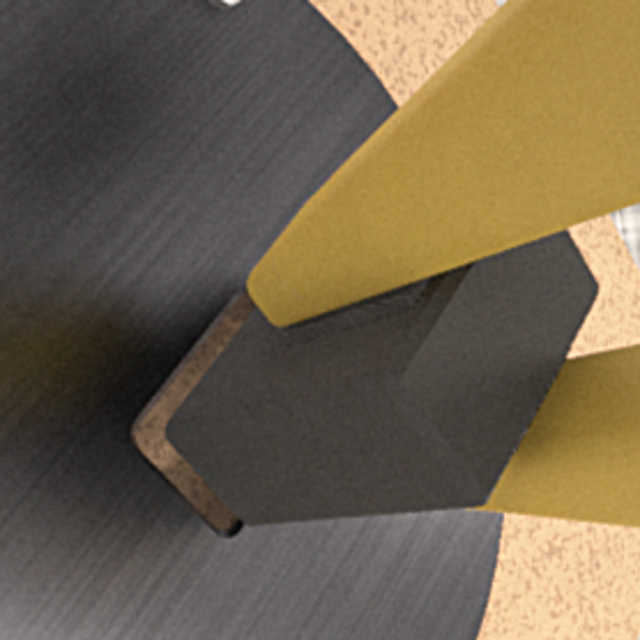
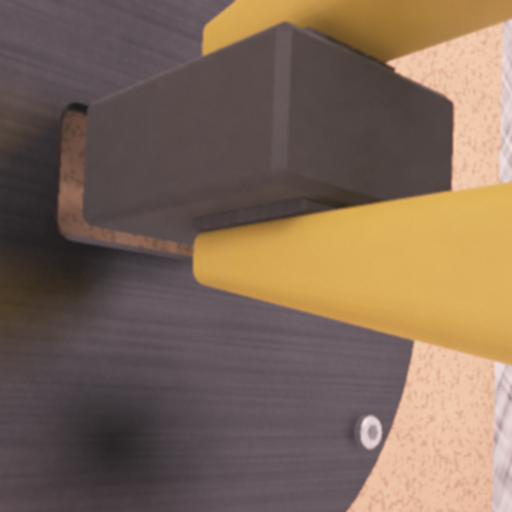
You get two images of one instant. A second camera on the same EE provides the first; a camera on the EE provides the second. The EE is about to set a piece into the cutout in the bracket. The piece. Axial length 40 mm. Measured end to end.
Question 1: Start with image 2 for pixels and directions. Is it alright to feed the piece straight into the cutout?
Yes. It's lined up and straight, so guide it straight in.
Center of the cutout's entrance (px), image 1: (250, 395)
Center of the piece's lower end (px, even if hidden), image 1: (269, 391)
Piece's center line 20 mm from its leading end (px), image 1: (375, 364)
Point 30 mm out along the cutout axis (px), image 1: (411, 354)
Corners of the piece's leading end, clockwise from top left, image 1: (292, 268), (358, 355), (246, 520), (165, 433)
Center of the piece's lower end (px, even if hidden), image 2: (171, 185)
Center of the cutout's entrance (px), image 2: (156, 190)
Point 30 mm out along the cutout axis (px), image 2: (294, 155)
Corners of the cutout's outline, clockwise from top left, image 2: (66, 105), (236, 156), (232, 262), (60, 231)
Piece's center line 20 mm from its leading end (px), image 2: (262, 162)
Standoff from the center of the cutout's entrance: 4.1 mm
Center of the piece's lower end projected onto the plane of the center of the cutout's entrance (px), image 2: (156, 189)
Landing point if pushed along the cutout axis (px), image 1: (251, 396)
